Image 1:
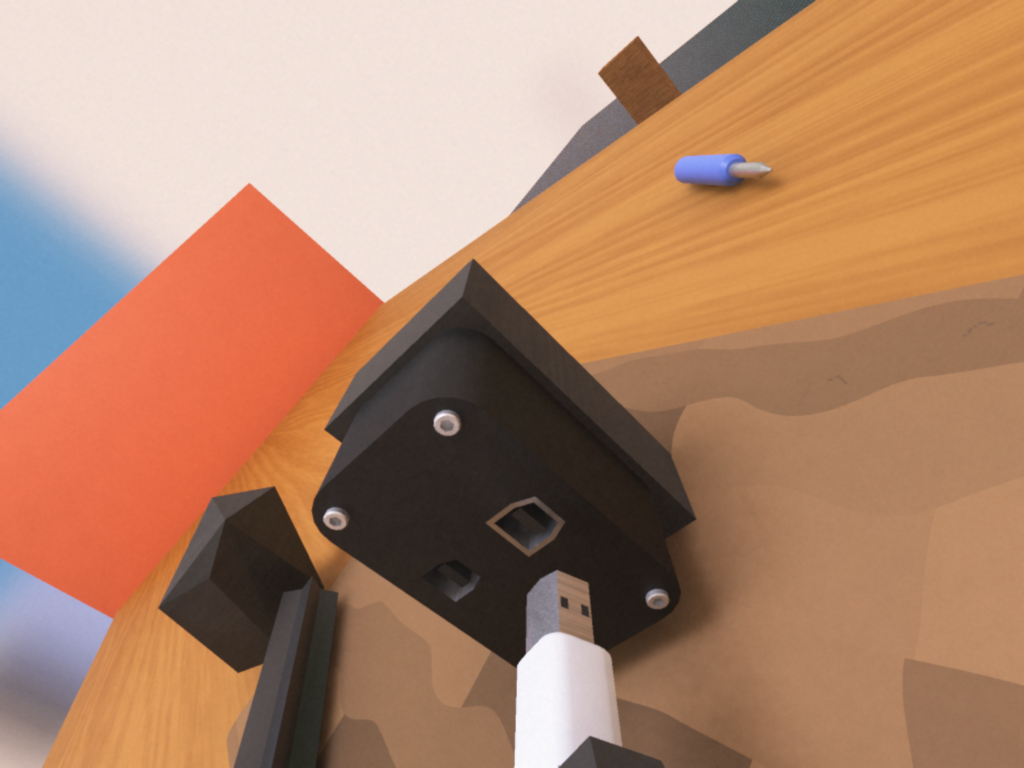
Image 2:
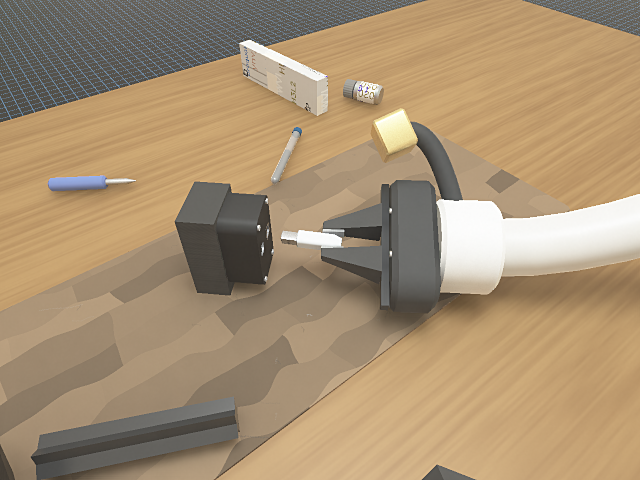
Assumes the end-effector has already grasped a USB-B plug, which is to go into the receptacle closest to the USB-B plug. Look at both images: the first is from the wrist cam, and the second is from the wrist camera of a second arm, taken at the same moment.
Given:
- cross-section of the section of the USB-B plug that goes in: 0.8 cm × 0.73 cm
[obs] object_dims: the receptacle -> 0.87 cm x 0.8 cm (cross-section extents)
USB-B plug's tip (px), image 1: (560, 588)
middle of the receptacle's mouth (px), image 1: (528, 524)
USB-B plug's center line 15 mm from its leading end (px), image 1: (564, 680)
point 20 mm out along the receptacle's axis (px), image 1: (530, 624)
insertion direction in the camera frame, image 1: [0.02, -0.47, 0.88]
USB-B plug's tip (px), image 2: (282, 236)
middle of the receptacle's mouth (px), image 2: (267, 230)
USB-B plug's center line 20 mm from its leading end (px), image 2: (308, 239)
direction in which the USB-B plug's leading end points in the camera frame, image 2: [-0.99, -0.12, 0.10]
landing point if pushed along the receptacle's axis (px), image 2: (268, 235)
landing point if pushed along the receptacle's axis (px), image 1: (556, 542)

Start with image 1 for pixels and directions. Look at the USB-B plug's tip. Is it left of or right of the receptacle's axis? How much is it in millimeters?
4.7 mm right

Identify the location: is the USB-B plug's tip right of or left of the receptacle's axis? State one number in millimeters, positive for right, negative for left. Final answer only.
+4.7

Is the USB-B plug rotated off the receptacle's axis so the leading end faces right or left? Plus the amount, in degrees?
1° right

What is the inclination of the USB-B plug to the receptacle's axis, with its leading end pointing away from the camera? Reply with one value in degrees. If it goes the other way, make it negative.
-3

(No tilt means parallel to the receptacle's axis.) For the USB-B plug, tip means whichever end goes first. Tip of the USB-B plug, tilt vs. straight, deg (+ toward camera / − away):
3°

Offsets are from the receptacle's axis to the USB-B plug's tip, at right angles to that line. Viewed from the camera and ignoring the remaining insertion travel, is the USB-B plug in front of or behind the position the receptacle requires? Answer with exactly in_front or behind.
behind

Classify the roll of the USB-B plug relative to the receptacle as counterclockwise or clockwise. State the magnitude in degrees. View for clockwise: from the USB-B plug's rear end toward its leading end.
17° counterclockwise

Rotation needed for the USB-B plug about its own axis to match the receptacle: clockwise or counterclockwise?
clockwise

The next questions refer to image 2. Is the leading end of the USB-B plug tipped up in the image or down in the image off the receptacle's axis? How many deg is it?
3° up

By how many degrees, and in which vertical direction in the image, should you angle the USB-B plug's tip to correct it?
3° down

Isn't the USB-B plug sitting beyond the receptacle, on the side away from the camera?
Yes

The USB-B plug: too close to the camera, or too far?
Too far
